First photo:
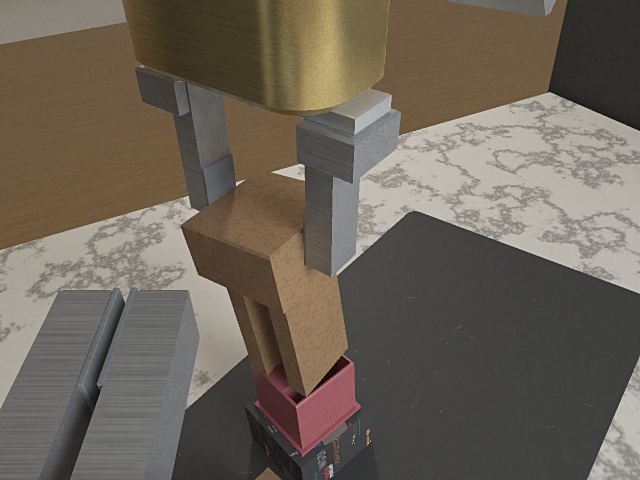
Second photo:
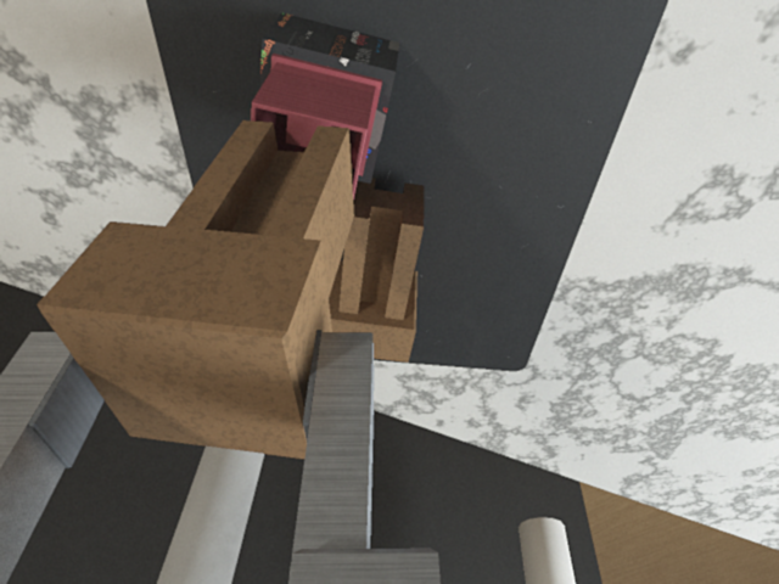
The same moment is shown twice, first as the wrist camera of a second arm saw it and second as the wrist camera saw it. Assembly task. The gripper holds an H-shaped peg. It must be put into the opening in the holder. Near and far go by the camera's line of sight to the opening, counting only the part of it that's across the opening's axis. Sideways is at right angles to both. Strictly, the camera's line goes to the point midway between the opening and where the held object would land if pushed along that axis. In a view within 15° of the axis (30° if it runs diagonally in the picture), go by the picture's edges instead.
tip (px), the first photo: [300, 357]
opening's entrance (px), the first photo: [301, 361]
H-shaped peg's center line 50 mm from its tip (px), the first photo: [283, 285]
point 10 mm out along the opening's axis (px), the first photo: [299, 349]
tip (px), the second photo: [301, 171]
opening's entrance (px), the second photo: [304, 166]
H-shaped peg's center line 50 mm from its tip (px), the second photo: [256, 265]
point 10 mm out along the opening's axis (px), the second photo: [299, 181]
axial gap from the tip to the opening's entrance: 3.3 mm
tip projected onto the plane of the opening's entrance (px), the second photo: [303, 166]
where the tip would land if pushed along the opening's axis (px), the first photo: [301, 361]

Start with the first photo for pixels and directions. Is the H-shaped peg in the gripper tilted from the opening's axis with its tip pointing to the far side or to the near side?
near side

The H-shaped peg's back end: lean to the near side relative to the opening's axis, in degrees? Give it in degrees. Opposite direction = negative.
-2.1

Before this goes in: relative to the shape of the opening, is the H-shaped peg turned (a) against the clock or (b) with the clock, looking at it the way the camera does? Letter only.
a

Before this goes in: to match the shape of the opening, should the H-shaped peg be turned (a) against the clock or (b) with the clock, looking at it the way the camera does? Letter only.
b

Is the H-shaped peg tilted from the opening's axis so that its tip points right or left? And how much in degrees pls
right, 4.2°

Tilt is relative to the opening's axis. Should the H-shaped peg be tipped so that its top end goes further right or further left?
right
